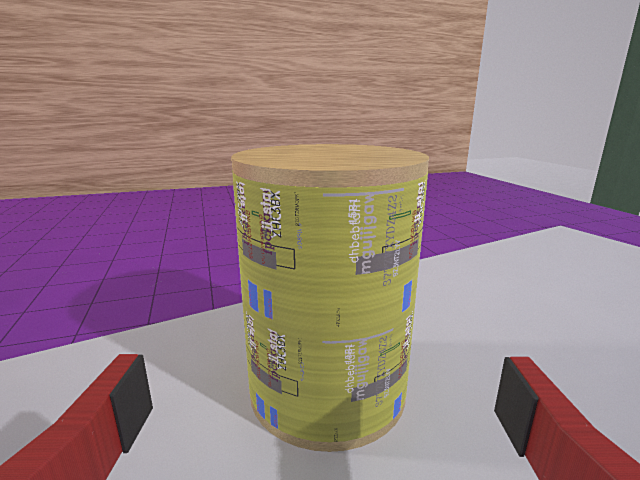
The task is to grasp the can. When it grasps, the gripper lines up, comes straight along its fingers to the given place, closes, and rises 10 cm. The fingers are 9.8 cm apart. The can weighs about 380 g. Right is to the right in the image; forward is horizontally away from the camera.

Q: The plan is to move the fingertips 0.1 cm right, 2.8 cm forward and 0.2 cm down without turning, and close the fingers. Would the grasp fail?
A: Yes

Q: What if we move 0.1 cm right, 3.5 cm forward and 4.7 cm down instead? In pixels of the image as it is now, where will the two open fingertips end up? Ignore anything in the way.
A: (205, 416) and (445, 418)

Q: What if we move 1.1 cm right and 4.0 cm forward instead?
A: (221, 309) and (481, 310)

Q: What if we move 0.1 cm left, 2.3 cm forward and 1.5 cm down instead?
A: (181, 371) and (461, 373)

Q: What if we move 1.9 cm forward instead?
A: (172, 342) and (473, 344)

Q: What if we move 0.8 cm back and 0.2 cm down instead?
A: (137, 406) and (510, 409)

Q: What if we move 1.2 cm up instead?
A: (141, 344) and (506, 346)
